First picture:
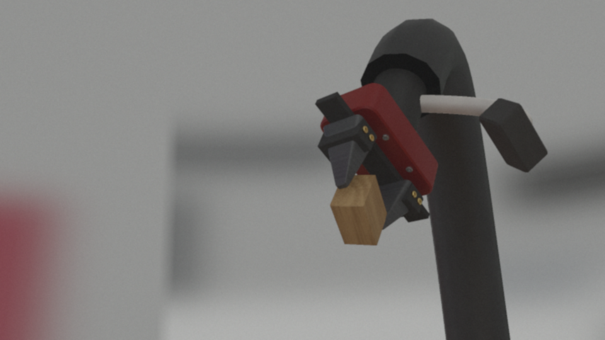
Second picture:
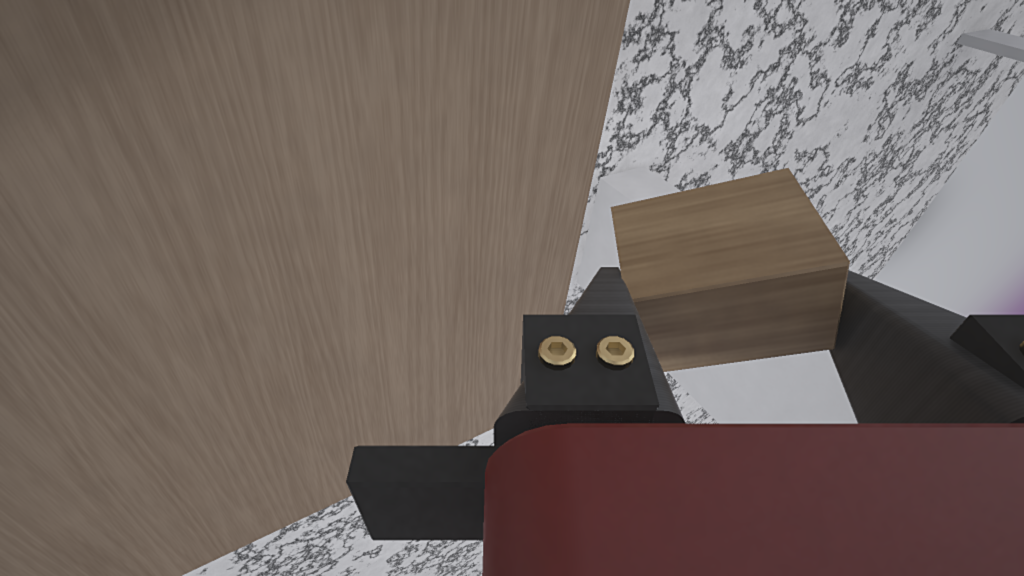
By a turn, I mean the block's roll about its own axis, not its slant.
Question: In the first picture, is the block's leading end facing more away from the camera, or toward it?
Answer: toward
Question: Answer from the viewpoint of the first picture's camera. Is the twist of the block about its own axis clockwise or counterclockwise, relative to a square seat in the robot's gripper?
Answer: clockwise
